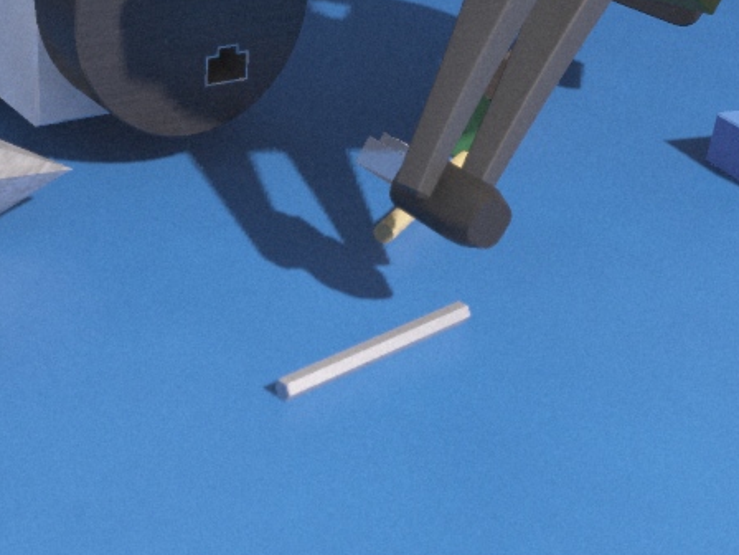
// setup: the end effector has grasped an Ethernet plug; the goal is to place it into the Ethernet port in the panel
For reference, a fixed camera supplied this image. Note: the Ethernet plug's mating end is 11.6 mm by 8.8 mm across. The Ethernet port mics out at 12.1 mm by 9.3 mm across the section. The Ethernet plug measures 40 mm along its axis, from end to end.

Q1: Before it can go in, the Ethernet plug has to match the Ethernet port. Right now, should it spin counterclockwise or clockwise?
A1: counterclockwise

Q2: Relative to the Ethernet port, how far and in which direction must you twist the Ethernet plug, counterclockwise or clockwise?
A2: Twist it 31° counterclockwise.

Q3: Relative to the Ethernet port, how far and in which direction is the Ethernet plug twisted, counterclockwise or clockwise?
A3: It's twisted 31° clockwise.
